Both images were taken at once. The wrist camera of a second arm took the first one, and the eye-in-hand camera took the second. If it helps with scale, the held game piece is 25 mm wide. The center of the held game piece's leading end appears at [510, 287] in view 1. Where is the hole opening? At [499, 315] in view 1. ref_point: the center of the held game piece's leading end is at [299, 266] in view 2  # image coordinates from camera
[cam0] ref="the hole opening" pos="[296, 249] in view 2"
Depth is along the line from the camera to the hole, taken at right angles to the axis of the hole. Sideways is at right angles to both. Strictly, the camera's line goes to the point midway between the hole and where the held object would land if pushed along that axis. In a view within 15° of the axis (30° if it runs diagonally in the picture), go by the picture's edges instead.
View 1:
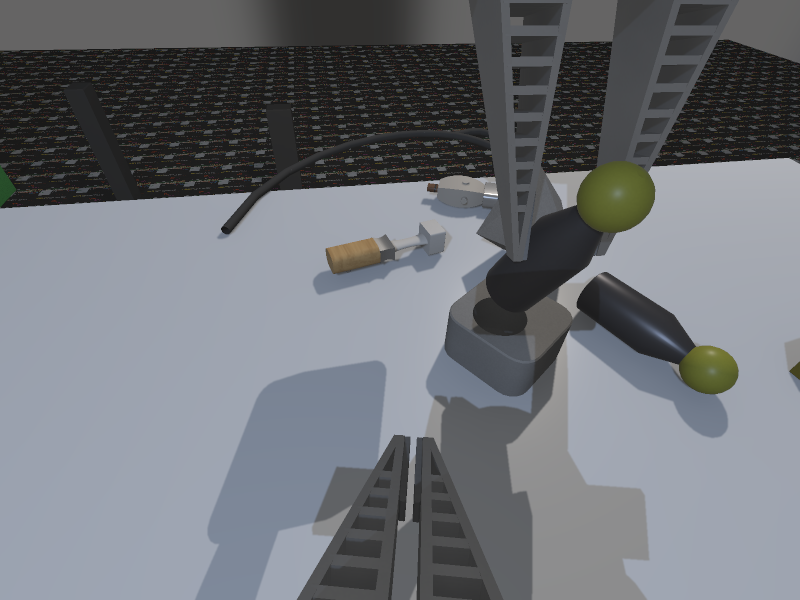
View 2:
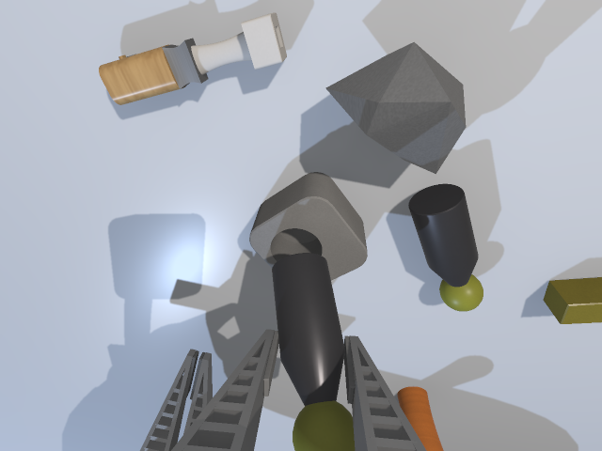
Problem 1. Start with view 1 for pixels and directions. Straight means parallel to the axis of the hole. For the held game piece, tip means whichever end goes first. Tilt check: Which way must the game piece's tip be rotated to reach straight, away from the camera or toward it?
The tip must be rotated 14° toward the camera.
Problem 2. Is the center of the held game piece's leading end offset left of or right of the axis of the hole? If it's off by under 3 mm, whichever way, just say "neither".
neither
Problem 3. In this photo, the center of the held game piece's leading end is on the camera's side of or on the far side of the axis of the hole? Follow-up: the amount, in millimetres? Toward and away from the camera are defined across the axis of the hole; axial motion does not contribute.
Far side, 4 mm
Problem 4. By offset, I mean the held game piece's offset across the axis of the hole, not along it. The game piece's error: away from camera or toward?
Away from the camera.
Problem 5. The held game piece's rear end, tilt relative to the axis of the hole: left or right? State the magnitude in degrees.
Right, 21°
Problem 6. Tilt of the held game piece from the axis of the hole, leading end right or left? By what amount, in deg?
Left, 21°
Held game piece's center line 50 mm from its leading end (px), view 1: [583, 224]
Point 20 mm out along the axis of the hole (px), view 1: [508, 283]
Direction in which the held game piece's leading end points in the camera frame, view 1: [-0.29, 0.42, 0.86]
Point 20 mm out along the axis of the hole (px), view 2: [292, 278]
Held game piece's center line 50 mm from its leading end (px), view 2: [318, 388]
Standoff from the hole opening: 15 mm
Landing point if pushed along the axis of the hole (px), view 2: [302, 245]
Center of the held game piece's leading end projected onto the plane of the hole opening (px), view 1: [503, 311]
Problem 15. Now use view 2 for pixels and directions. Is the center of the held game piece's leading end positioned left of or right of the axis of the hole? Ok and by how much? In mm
Right, 3 mm
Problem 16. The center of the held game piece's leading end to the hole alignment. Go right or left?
Left
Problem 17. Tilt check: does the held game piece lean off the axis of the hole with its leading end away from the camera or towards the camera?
Towards
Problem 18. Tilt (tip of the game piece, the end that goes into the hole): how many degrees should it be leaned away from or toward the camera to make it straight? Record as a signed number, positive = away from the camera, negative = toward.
21°
